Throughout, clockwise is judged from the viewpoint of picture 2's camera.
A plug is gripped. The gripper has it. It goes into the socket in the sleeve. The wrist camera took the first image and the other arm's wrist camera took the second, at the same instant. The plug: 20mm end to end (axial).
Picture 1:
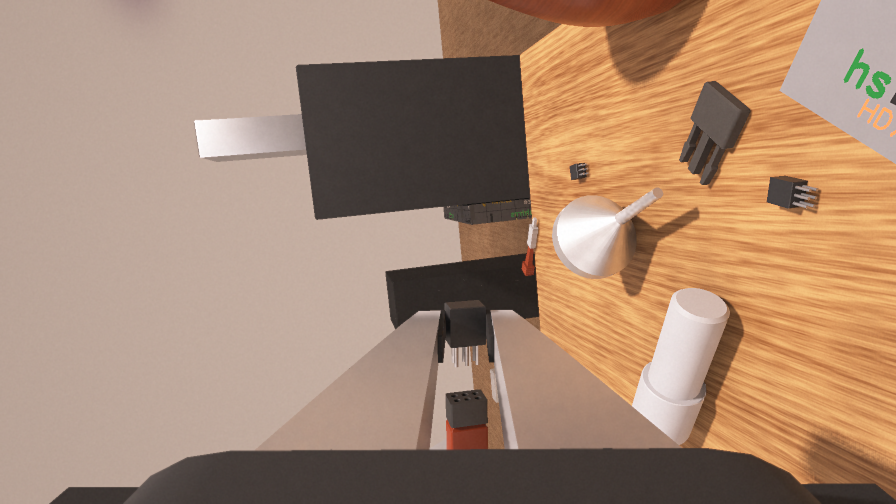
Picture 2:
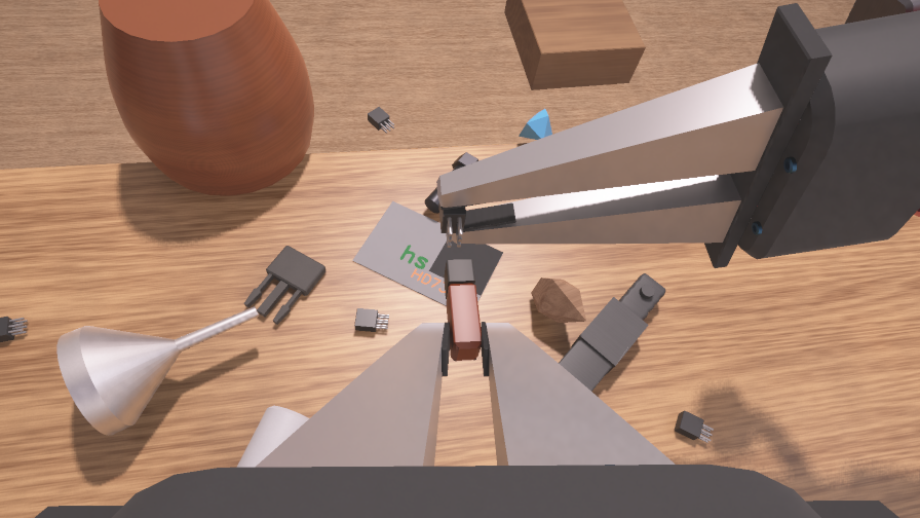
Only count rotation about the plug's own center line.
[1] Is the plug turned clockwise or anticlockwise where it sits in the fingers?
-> Clockwise
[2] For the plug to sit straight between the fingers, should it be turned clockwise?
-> No
